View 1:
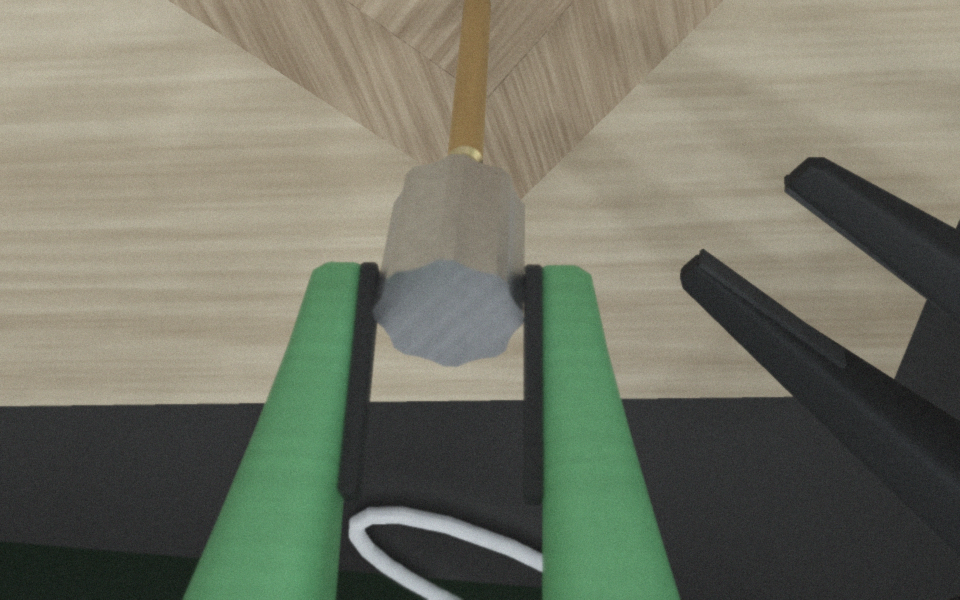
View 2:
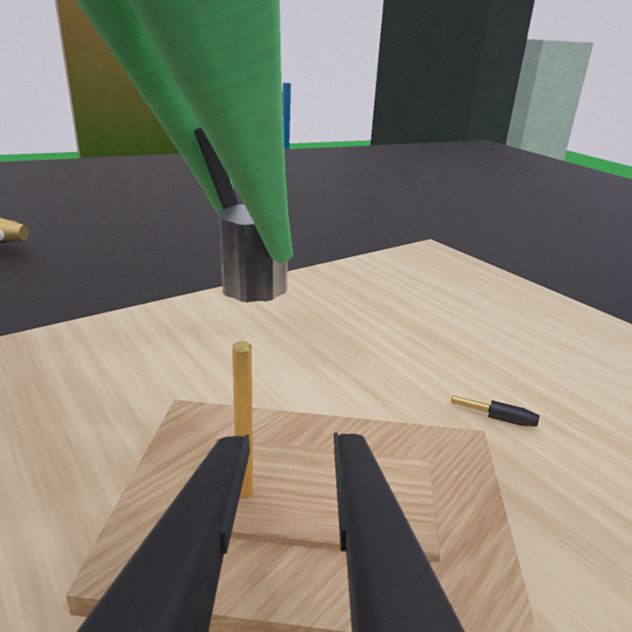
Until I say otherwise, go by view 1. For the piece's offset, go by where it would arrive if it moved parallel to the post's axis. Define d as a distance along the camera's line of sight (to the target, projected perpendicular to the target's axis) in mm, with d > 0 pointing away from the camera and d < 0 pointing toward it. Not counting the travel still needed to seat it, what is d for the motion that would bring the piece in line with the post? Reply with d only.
4.2

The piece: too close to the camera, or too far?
Too close

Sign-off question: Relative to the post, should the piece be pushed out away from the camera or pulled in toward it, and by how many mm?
Out away from the camera, 4.2 mm
